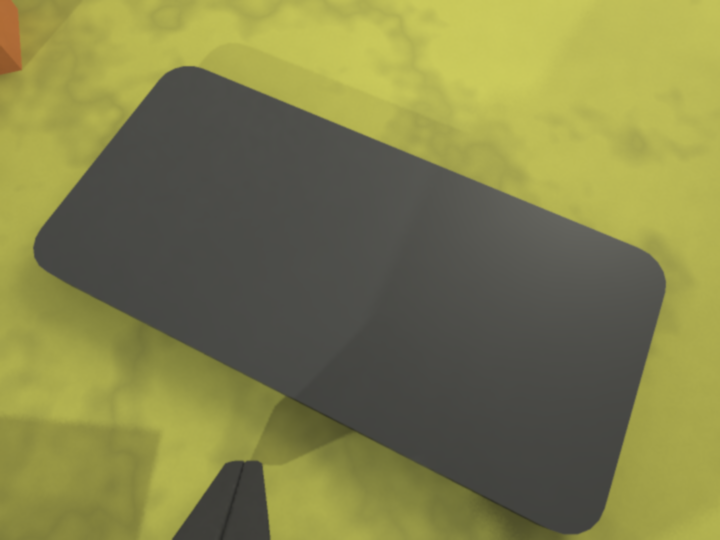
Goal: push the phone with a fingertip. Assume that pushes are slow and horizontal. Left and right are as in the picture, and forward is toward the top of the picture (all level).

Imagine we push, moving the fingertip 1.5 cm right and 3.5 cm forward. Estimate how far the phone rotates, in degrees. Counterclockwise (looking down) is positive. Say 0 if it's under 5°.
0

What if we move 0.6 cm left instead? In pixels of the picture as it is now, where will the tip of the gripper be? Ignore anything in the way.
[218, 469]
